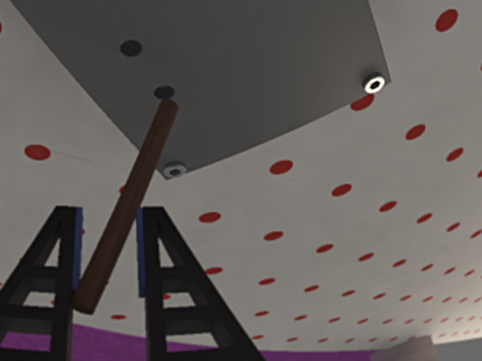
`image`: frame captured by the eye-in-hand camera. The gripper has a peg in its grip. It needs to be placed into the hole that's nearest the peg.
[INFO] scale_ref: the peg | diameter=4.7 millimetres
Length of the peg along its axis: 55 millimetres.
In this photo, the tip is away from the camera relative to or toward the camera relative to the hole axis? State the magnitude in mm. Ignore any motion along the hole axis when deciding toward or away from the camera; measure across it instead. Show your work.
Tip at (169, 106), hole at (164, 93)
Gap along the axis ≈ 8.4 mm
Pushed straight in, it lands at (166, 82)
Its miss has a component of 10.3 px toward the camera
Scale that way ≈ 2.72 px/mm
Offset = 10.3 / 2.72 = 3.8 mm
=> Toward, 3.8 mm
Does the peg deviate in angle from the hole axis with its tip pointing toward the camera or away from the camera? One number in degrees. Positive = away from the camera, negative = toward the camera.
3
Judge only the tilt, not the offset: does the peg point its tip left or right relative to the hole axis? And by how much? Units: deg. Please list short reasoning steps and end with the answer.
Tip at (169, 106)
50 mm back along its center line: (92, 285)
If it were straight, that would be at (190, 297)
The difference has a component of 96.7 px left
At about 5.68 px/mm, that's 96.7 / 5.68 = 17.0 mm
Its back end leans asin(17.0 / 50) = 20° that way, so its tip points right
=> Right, 20°
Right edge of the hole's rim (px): (174, 92)
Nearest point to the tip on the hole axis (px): (166, 116)
